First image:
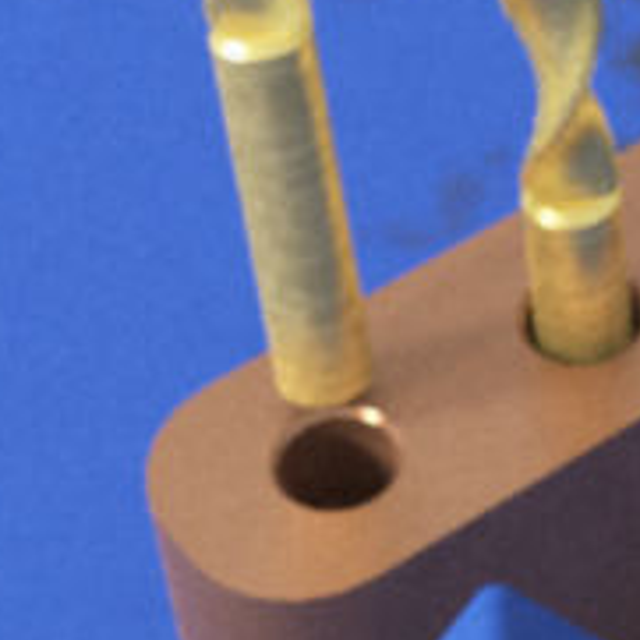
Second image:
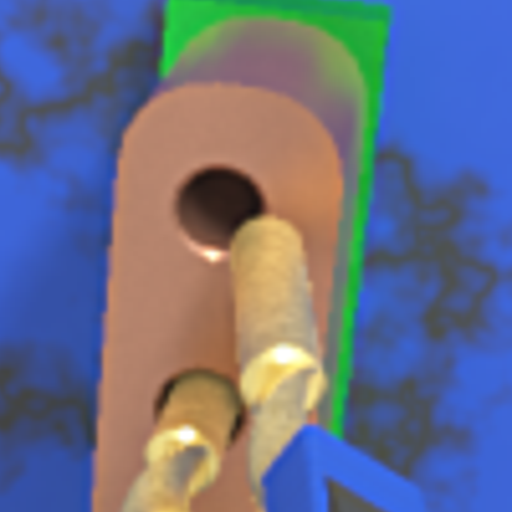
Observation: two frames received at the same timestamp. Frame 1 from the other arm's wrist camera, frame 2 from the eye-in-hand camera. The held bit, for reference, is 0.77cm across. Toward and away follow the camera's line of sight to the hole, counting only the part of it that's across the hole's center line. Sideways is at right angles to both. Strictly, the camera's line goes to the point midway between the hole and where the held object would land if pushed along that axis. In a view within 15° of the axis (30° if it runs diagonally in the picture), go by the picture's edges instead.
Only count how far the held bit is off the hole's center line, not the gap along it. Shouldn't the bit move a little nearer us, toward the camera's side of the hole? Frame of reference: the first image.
Yes

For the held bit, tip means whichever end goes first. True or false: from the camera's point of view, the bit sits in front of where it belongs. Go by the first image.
False

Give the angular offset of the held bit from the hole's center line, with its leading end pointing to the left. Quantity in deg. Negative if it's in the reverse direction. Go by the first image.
-1

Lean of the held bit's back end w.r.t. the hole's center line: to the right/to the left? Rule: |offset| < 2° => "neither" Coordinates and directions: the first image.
neither

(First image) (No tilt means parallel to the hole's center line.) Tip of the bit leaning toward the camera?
Yes

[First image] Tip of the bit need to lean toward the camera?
No

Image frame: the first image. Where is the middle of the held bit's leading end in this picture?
[327, 382]

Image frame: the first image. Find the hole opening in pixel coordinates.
[338, 458]

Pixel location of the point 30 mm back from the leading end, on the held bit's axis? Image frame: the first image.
[268, 68]

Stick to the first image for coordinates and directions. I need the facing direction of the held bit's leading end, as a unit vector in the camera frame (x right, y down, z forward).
[0.09, 0.84, 0.54]

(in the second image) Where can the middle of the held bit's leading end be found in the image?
[266, 248]

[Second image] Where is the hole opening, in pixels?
[219, 211]

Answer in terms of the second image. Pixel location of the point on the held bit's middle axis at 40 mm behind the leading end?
[287, 418]

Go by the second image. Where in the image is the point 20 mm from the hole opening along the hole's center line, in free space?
[191, 269]

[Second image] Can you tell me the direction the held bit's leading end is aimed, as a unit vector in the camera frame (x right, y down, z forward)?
[-0.06, -0.38, 0.92]

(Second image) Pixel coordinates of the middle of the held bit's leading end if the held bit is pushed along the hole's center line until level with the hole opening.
[268, 243]

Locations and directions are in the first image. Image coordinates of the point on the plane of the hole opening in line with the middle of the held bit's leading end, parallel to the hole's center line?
[330, 398]

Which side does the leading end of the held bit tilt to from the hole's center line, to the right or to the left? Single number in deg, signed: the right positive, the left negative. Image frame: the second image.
-10

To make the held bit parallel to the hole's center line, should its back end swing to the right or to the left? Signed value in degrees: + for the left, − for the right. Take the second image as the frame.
10

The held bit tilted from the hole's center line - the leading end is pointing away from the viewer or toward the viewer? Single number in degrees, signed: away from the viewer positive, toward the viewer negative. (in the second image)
-1

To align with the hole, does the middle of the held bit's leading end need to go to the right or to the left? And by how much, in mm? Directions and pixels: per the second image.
Left, 6 mm

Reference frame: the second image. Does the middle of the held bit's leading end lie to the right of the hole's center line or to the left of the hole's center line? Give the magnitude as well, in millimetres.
Right, 6 mm
